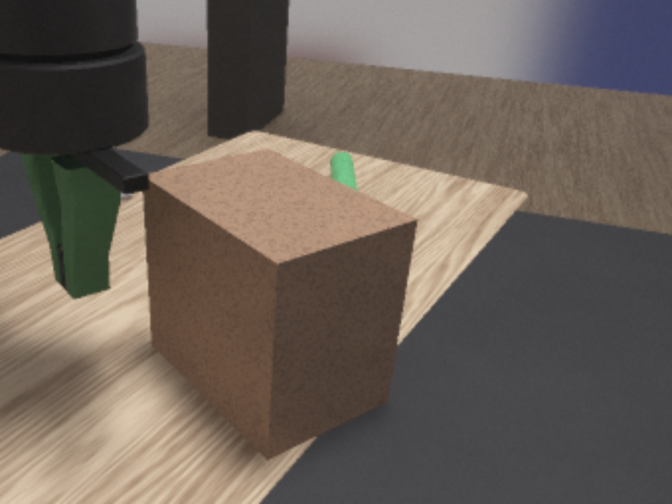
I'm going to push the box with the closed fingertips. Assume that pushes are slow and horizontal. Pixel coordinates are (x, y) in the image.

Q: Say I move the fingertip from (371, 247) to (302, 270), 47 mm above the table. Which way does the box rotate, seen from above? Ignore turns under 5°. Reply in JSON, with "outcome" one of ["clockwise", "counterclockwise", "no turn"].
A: {"outcome": "no turn"}
